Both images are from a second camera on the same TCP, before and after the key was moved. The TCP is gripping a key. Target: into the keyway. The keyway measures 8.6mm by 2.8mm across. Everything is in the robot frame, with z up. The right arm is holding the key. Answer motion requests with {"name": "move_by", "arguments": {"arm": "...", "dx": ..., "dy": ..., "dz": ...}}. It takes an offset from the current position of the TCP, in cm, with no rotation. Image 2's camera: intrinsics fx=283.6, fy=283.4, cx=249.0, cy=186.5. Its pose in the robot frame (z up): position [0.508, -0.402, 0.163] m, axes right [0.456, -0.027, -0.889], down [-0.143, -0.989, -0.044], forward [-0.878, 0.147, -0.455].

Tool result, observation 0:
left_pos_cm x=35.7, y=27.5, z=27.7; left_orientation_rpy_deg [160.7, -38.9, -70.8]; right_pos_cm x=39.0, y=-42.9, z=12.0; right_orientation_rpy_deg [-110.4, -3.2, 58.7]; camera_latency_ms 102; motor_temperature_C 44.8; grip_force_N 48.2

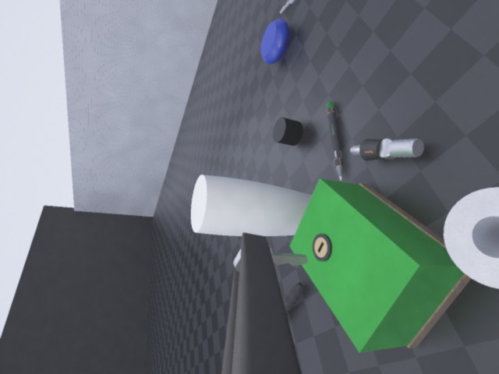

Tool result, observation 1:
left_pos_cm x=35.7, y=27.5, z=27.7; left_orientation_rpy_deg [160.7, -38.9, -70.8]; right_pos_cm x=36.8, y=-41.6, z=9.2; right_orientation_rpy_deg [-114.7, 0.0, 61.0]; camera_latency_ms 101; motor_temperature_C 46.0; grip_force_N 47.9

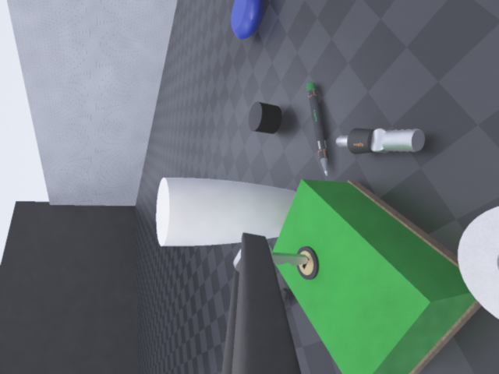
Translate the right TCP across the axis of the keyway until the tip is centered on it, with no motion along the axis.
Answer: {"name": "move_by", "arguments": {"arm": "right", "dx": -0.2, "dy": -0.1, "dz": 0.0}}
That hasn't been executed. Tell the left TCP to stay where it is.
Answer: {"name": "move_by", "arguments": {"arm": "left", "dx": 0.0, "dy": 0.0, "dz": 0.0}}
